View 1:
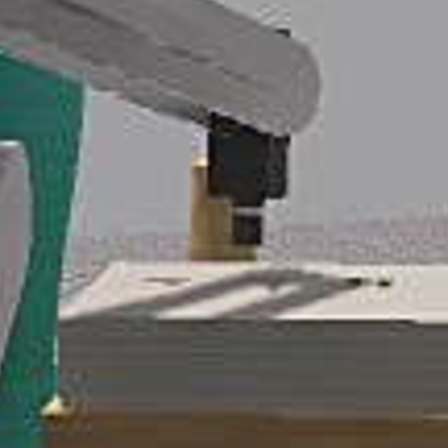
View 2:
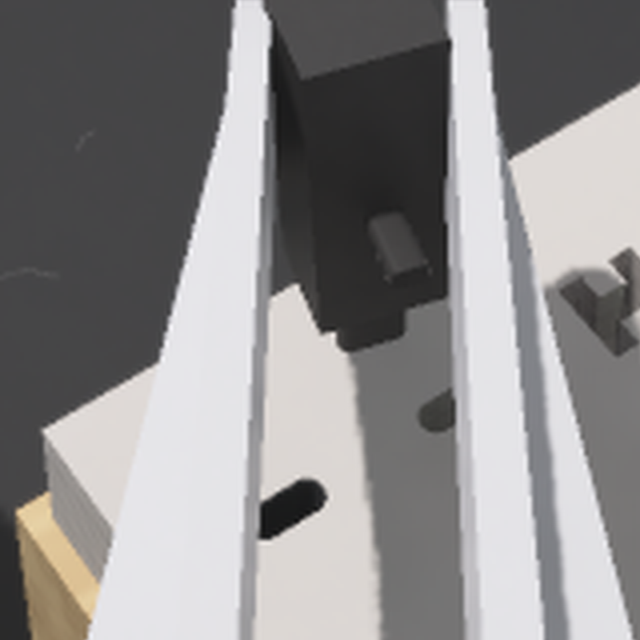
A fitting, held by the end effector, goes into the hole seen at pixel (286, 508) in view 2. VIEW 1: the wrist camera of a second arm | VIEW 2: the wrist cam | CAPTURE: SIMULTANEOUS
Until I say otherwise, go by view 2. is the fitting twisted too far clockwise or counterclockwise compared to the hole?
clockwise
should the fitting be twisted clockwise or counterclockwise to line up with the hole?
counterclockwise
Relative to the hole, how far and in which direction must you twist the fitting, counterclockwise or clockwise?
Twist it 16° counterclockwise.
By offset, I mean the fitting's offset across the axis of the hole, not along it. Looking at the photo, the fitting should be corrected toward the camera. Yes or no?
Yes
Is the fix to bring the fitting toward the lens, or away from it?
Toward the lens, 11 mm.
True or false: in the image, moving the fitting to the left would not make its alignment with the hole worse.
True
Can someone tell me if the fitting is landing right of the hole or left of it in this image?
It's landing right of it.
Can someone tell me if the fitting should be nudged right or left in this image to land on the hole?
It should be nudged left.
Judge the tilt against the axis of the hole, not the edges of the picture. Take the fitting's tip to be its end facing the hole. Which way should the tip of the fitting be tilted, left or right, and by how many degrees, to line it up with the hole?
Left, 4 degrees
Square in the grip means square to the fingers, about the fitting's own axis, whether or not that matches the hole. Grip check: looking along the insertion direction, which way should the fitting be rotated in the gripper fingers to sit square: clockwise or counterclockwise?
Clockwise
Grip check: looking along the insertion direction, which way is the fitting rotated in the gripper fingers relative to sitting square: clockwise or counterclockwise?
Counterclockwise
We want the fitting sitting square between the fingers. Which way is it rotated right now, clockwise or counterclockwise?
Right now it's rotated counterclockwise, by 19°.
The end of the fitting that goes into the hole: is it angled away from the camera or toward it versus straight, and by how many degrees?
Toward the camera, 6°
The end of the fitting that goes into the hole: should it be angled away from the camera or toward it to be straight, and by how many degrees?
Away from the camera, 6°
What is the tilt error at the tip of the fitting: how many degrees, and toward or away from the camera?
6° toward the camera
